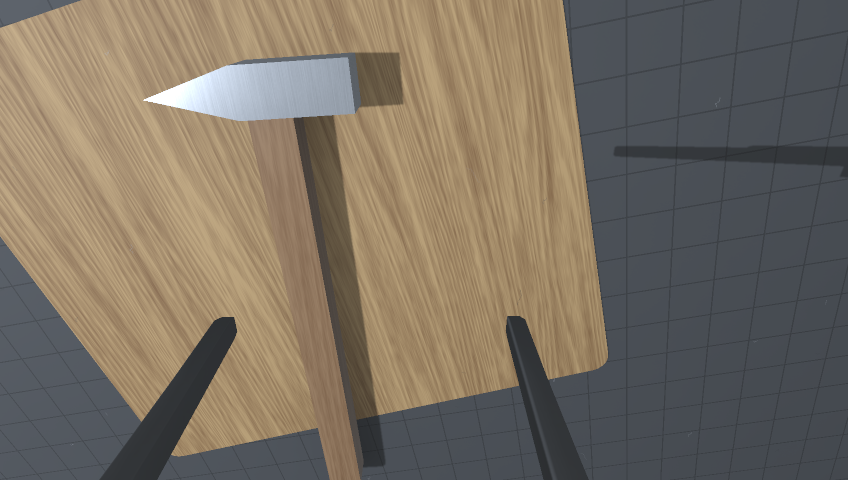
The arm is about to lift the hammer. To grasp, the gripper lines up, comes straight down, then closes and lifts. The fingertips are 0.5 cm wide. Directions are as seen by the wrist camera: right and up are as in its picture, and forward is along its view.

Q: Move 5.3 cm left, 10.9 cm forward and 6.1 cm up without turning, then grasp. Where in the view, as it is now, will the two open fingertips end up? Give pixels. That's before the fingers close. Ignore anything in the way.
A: [214, 137] and [339, 137]

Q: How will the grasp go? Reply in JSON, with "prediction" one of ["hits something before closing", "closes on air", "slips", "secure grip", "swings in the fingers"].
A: {"prediction": "secure grip"}

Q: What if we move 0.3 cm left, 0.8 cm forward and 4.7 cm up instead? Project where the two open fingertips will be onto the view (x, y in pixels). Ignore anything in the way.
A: [236, 99] and [486, 98]

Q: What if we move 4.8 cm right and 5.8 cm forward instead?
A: [456, 292] and [622, 291]
